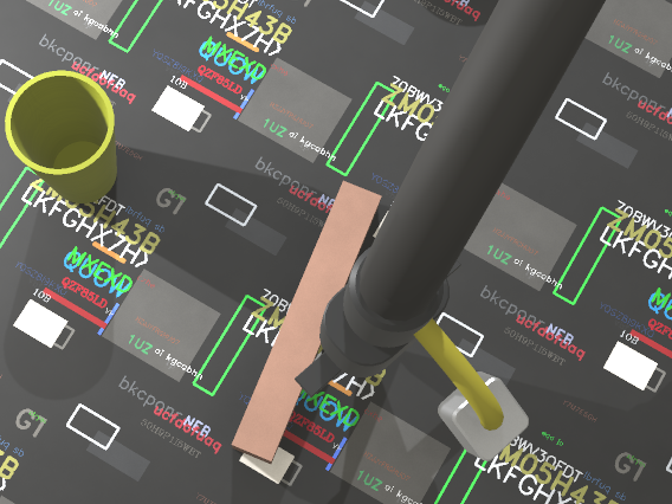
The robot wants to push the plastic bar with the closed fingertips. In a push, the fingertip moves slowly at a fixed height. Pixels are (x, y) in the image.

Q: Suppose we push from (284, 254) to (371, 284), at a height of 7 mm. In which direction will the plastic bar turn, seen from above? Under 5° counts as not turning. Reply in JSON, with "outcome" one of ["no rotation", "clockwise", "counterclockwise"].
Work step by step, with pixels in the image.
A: In the image, it goes mostly right.
The center of mass is at (307, 321).
The push's line passes above the center of mass.
Pushing right, above the center of mass, turns it clockwise.
Answer: {"outcome": "clockwise"}
